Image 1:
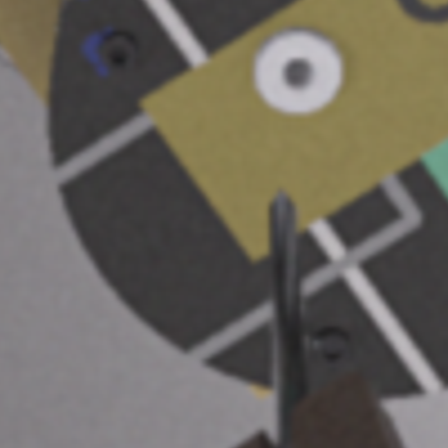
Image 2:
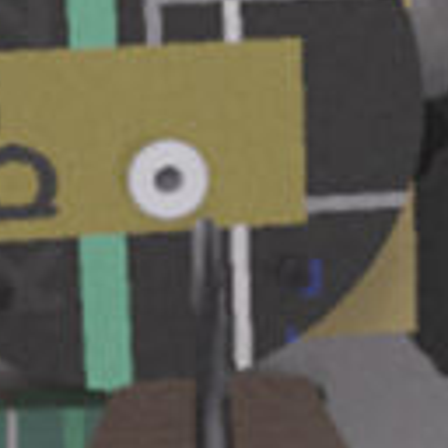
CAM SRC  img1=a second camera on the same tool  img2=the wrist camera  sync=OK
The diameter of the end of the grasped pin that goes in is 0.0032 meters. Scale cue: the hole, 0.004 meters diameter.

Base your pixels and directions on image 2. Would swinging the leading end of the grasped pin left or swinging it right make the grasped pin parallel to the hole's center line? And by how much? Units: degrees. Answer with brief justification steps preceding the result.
Leading end at (205, 216)
50 mm back along its center line: (213, 425)
If it were straight, that would be at (241, 363)
The difference has a component of 27.5 px left
At about 11.41 px/mm, that's 27.5 / 11.41 = 2.4 mm
Its back end leans asin(2.4 / 50) = 3° that way, so its leading end points right
Final answer: Left, 3 degrees

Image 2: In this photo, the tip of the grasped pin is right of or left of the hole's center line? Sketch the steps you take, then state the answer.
Leading end at (205, 216), hole at (168, 181)
Gap along the axis ≈ 20.3 mm
Pushed straight in, it lands at (195, 178)
Its miss has a component of 27.2 px right
Scale that way ≈ 7.41 px/mm
Offset = 27.2 / 7.41 = 3.7 mm
Final answer: Right

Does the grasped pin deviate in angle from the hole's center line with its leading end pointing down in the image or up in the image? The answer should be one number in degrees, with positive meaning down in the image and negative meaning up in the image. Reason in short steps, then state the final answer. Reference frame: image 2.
Leading end at (205, 216)
50 mm back along its center line: (213, 425)
If it were straight, that would be at (241, 363)
The difference has a component of 62.5 px down in the image
At about 10.95 px/mm, that's 62.5 / 10.95 = 5.7 mm
Its back end leans asin(5.7 / 50) = 7° that way, so its leading end points up in the image
Final answer: -7
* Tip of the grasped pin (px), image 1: (281, 190)
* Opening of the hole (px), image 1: (298, 73)
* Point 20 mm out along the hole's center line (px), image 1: (307, 170)
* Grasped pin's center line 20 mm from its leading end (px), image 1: (286, 286)
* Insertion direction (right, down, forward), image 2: [-0.12, -0.13, 0.98]
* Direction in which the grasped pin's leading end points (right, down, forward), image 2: [-0.07, -0.24, 0.97]
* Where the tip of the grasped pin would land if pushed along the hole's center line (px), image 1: (274, 90)

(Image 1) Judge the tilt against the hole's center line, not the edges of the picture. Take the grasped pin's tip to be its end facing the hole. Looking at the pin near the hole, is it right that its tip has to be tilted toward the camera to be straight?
Yes

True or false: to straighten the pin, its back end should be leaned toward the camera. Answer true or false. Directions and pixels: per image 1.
false

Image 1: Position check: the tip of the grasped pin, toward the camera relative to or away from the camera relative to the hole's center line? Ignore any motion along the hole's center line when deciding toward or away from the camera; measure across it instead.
Away

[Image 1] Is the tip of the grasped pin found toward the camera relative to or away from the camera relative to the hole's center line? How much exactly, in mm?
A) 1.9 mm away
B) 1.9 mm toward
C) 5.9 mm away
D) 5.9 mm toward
A
